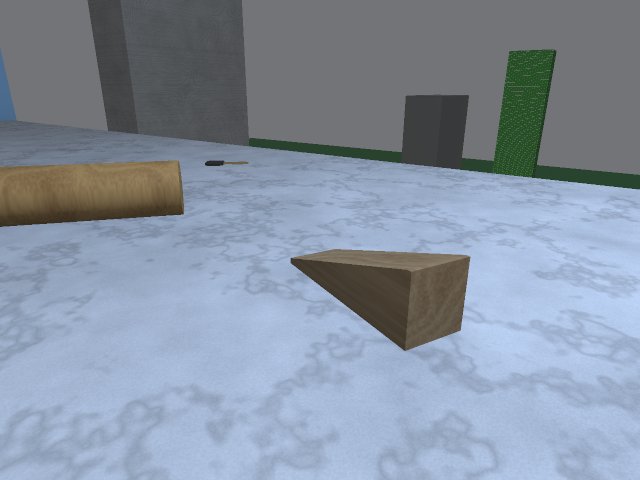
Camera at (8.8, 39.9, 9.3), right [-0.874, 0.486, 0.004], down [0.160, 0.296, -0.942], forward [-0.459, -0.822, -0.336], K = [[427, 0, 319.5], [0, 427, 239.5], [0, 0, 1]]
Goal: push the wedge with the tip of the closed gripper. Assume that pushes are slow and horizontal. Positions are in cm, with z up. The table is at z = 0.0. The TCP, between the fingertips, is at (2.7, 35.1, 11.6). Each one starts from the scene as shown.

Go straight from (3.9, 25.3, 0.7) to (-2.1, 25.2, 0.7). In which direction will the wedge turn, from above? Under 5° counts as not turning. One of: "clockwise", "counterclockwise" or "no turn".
clockwise

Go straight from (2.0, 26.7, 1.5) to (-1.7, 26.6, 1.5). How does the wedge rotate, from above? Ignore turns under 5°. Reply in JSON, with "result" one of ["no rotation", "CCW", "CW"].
{"result": "CCW"}

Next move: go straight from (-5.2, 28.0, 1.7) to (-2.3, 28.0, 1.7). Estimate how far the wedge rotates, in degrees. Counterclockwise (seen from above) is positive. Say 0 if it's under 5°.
-24

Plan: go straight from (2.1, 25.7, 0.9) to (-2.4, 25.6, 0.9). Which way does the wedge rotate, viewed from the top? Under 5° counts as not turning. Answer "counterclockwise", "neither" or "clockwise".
clockwise

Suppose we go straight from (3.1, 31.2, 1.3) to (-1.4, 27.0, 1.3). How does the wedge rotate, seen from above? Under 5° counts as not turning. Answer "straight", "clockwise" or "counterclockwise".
counterclockwise

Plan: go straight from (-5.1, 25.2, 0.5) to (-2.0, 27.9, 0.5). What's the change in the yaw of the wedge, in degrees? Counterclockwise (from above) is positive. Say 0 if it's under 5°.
-21

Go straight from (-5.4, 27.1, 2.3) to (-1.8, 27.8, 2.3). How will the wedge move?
It slides, and turns clockwise by about 30° (seen from above).

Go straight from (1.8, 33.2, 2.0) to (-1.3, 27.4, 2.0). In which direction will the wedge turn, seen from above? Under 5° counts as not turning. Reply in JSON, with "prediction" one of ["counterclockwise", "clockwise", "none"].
{"prediction": "counterclockwise"}

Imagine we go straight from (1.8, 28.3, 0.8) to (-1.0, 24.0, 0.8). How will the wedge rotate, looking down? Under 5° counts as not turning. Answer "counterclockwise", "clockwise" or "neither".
clockwise
